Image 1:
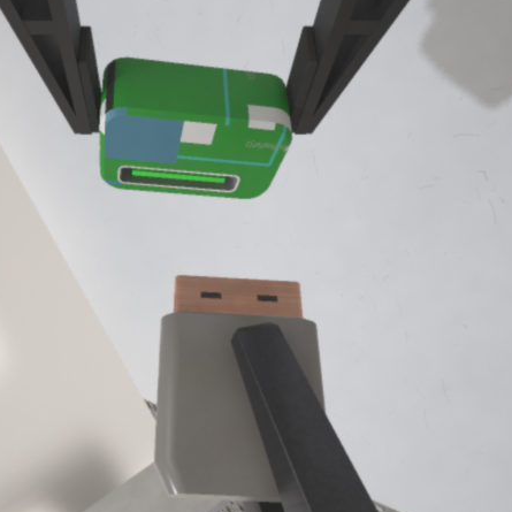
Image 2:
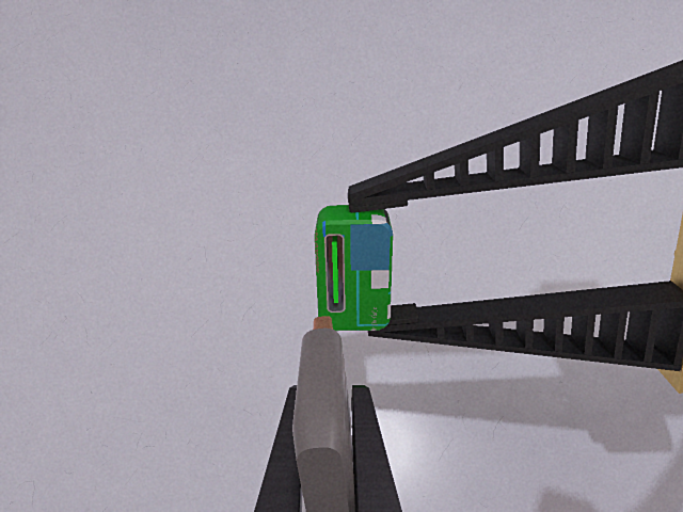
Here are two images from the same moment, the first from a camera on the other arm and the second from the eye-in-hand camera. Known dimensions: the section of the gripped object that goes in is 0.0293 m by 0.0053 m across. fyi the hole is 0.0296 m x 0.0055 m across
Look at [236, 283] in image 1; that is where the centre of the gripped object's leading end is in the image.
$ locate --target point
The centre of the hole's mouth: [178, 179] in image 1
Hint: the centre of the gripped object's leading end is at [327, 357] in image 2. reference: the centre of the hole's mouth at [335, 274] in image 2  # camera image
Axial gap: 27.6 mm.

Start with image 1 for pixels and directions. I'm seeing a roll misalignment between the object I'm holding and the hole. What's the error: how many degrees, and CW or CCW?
5° CCW

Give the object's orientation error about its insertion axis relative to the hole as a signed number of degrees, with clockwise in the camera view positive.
-5°

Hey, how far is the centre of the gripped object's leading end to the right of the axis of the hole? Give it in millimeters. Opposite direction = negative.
12.9

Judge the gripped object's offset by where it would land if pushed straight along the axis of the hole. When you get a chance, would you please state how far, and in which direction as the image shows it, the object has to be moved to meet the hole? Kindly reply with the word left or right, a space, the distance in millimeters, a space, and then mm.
left 12.9 mm

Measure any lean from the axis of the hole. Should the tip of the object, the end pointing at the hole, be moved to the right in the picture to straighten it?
No

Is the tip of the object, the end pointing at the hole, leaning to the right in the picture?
Yes

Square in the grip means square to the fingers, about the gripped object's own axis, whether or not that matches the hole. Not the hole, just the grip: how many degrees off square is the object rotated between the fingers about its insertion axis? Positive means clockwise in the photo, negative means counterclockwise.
-7°

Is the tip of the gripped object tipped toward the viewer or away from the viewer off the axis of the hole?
Away

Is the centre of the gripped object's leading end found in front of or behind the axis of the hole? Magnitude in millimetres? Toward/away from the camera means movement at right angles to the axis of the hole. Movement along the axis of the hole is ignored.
Behind, 5.0 mm

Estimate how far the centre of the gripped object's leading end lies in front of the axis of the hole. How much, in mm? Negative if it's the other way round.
-5.0
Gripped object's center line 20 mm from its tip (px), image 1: [238, 362]
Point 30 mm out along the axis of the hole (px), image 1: [180, 285]
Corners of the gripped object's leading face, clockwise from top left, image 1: [175, 273], [301, 281], [294, 292], [174, 285]
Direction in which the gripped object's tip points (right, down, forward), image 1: [0.04, -0.91, 0.41]
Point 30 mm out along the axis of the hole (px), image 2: [332, 324]
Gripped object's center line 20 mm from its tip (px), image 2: [327, 403]
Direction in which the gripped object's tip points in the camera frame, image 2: [-0.02, -0.39, 0.92]
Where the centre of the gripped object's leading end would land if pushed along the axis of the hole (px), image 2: [330, 308]
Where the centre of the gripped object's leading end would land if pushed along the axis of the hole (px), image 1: [230, 188]
